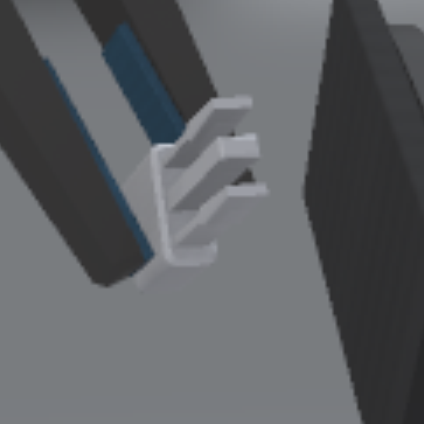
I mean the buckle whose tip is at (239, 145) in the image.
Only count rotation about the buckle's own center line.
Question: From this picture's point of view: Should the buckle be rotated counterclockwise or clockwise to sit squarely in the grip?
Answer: counterclockwise
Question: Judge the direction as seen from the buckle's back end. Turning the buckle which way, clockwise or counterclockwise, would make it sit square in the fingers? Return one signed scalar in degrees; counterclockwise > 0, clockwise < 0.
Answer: -22
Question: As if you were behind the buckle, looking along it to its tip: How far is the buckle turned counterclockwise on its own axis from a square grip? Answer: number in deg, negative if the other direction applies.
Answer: 22
